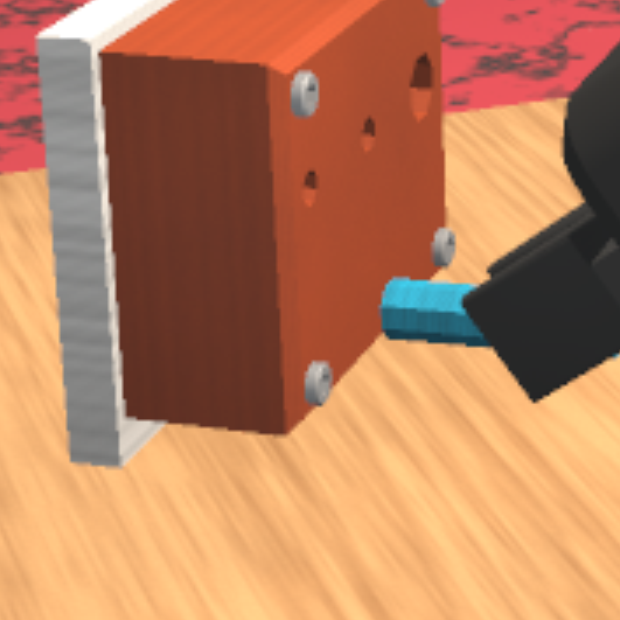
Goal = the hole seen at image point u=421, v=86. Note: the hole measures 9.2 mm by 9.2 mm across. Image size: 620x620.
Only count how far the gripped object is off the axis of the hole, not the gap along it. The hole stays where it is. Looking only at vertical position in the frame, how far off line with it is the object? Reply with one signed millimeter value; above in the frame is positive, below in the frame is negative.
-31.8 mm
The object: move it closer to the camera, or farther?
Farther
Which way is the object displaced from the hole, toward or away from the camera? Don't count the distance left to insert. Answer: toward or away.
toward
